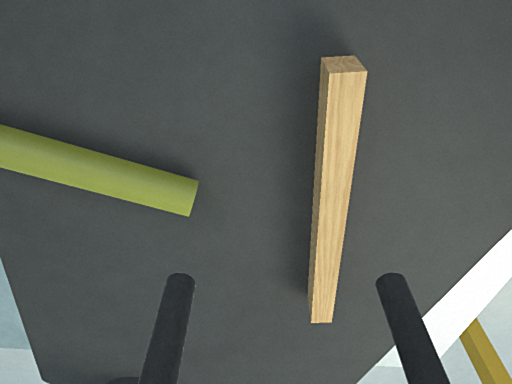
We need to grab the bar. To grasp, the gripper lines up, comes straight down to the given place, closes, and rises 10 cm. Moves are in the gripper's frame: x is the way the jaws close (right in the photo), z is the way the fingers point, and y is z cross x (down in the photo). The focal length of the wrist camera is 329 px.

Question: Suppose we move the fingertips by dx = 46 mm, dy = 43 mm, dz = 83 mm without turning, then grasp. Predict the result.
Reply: It's held firmly, and lifts cleanly.

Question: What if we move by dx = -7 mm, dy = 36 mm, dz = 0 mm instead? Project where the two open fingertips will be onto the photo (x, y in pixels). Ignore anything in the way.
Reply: (190, 326) and (344, 327)

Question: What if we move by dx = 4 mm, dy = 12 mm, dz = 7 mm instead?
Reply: (209, 284) and (373, 284)

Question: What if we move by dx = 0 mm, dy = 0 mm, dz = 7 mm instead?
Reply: (198, 266) and (370, 266)

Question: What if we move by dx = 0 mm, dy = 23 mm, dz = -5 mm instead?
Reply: (200, 321) and (366, 321)
